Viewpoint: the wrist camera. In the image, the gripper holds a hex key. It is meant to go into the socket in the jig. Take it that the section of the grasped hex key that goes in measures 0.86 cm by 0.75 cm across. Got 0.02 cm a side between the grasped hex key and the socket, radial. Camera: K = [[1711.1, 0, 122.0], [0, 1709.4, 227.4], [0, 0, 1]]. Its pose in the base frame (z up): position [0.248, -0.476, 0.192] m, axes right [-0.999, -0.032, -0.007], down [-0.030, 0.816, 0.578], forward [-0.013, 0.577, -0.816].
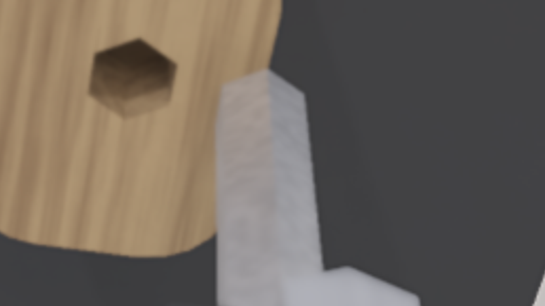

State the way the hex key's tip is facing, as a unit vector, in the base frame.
[-0.03, 0.04, -1.00]

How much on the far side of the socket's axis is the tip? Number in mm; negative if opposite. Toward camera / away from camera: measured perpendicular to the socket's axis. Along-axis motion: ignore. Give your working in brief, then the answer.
Tip at [259, 107], socket at [132, 79]
Gap along the axis ≈ 3.1 mm
Pushed straight in, it lands at [257, 90]
Its miss has a component of 18.1 px farther from the camera
Scale that way ≈ 9.26 px/mm
Offset = 18.1 / 9.26 = 2.0 mm
Final answer: 2.0

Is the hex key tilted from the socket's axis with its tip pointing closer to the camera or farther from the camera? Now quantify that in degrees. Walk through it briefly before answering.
If it were straight, the hex key would be seen about 31° from end-on
It's seen about 29° from end-on
Its rear end leans 31 - 29 = 2° closer to the camera, so its tip points farther from the camera
Final answer: Farther, 2 deg

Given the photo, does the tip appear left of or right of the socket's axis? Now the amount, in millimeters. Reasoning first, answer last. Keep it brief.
Tip at [259, 107], socket at [132, 79]
Gap along the axis ≈ 3.1 mm
Pushed straight in, it lands at [257, 90]
Its miss has a component of 124.3 px right
Scale that way ≈ 10.74 px/mm
Offset = 124.3 / 10.74 = 11.6 mm
Final answer: Right, 11.6 mm

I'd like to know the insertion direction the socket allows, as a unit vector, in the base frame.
[0.00, 0.00, -1.00]

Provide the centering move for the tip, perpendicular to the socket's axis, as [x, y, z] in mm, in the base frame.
[11.7, -0.8, 0.0]

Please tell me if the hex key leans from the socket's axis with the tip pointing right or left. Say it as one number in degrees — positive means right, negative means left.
2

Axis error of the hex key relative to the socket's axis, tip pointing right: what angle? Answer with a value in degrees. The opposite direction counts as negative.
2

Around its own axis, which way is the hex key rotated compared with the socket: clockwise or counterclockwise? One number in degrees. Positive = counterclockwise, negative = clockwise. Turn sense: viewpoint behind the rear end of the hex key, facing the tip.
2

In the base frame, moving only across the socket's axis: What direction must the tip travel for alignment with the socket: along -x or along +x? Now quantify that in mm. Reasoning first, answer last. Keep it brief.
Move right ≈ -11.6 mm, along [-0.99, -0.10, 0.00]
Move farther from the camera ≈ -2.0 mm, along [-0.10, 0.99, 0.00]
x: -11.6 × -0.99 + -2.0 × -0.1 = 11.7 mm
Final answer: +x, 11.7 mm
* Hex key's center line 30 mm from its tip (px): [270, 295]
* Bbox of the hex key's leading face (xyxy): [222, 73, 296, 140]
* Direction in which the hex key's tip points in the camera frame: [0.04, -0.54, 0.84]
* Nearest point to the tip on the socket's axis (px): [132, 96]
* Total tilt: 3 deg
